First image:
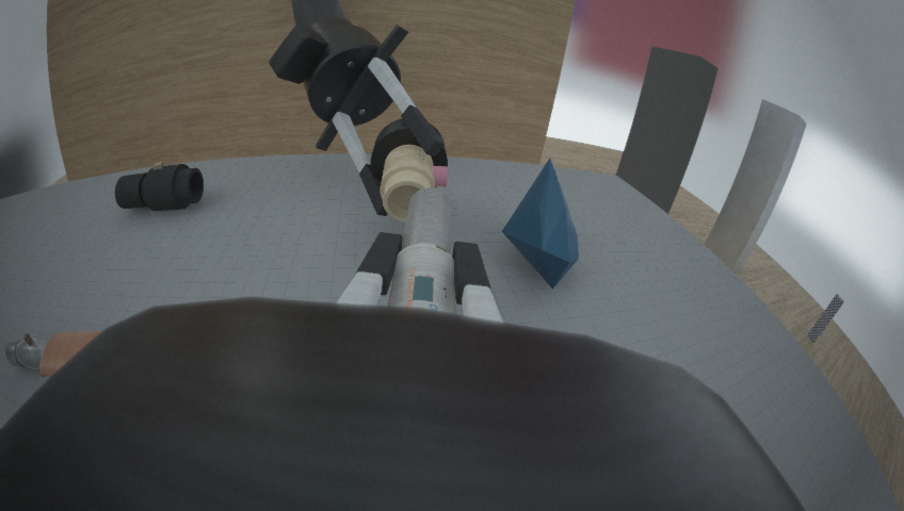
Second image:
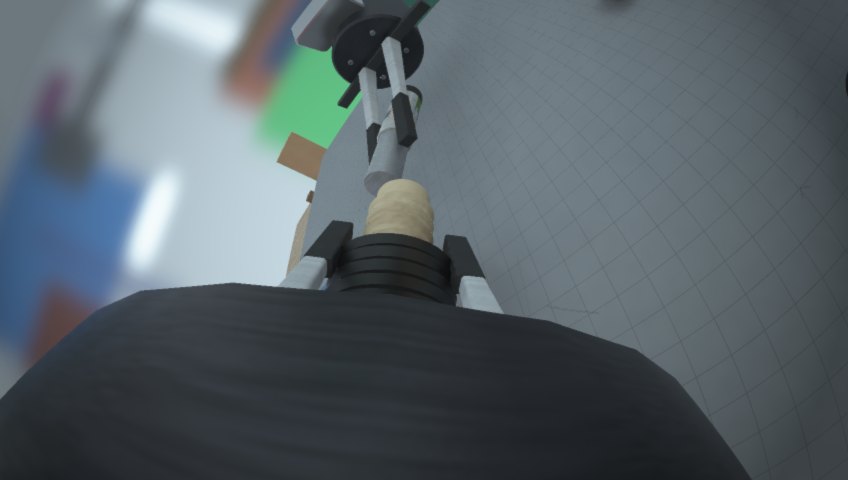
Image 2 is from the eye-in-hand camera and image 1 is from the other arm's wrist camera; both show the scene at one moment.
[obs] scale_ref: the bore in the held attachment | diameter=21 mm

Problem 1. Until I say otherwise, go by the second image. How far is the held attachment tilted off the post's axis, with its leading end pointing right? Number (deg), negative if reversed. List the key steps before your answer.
Leading end at (403, 199)
50 mm back along its center line: (392, 284)
If it were straight, that would be at (385, 288)
The difference has a component of 5.3 px right
At about 2.55 px/mm, that's 5.3 / 2.55 = 2.1 mm
Its back end leans asin(2.1 / 50) = 2° that way, so its leading end points left
Answer: -2
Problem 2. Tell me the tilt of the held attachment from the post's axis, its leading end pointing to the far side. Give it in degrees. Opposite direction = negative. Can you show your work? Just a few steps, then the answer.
If it were straight, the held attachment would be seen about 45° from end-on
It's seen about 41° from end-on
Its back end leans 45 - 41 = 4° to the near side, so its leading end points to the far side
Answer: 4
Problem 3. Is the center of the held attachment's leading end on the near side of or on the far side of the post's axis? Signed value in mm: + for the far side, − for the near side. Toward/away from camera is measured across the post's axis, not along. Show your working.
The second image: leading end at (403, 199), post at (381, 185)
The first image: leading end at (407, 202), post at (429, 205)
Let g be the gap along the axis, d the offset away from the second image's camera, and s the offset to the right in the second image
s ≈ 12.5 mm
In the second image it looks 4.0 mm out along the axis: 0.69 g + 0.73 d - 0.04 s = 4.0
In the first image it looks 0.8 mm out along the axis: 0.54 g - 0.38 d - 0.75 s = 0.8
Solving: g = 13.9 mm, d = -7.0 mm
Answer: -7.0
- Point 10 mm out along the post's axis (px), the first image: (430, 194)
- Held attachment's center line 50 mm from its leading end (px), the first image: (409, 161)
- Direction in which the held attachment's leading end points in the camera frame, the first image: [0.08, 0.67, -0.74]
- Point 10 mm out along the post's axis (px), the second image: (377, 197)
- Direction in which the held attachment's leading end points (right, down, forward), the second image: [0.05, -0.75, 0.66]
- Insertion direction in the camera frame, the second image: [0.10, -0.79, 0.61]
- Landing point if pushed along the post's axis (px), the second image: (406, 181)
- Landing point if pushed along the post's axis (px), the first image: (404, 217)
